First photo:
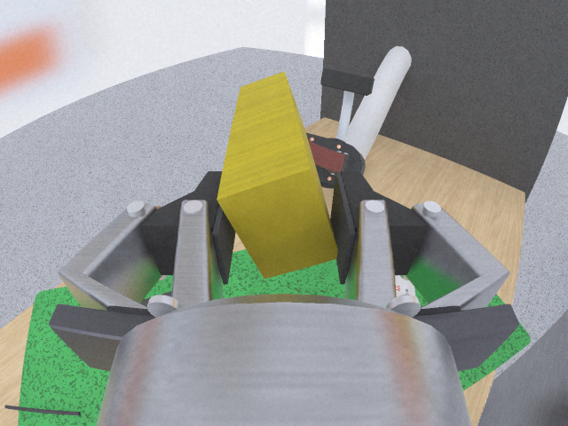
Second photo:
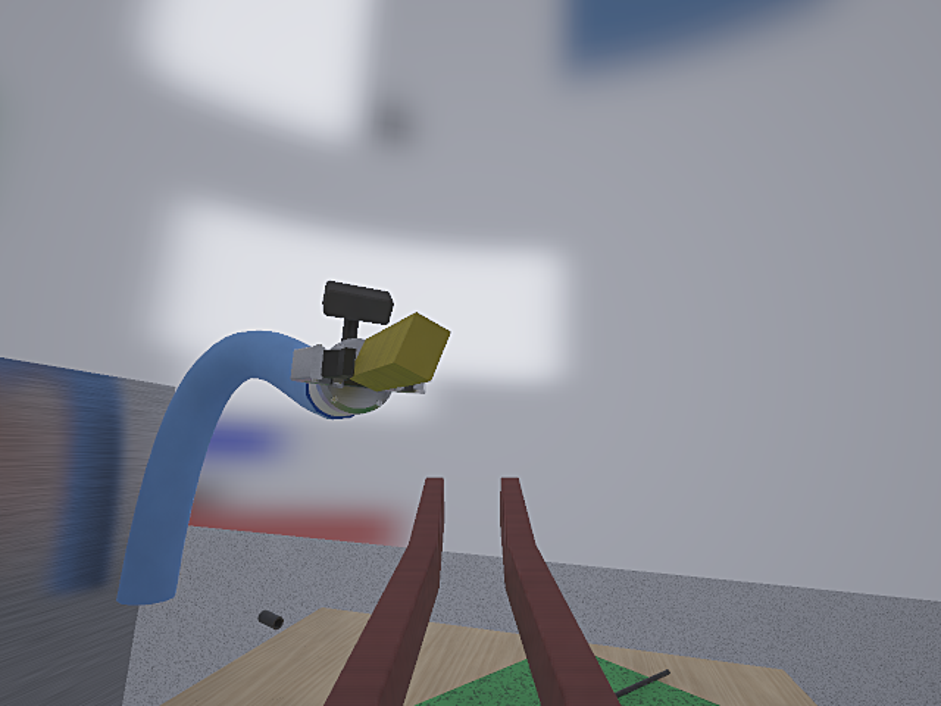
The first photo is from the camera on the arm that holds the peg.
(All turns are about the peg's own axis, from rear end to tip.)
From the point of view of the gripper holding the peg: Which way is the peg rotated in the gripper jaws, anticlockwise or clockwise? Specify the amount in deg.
anticlockwise, 19.1°

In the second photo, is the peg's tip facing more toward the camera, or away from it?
toward
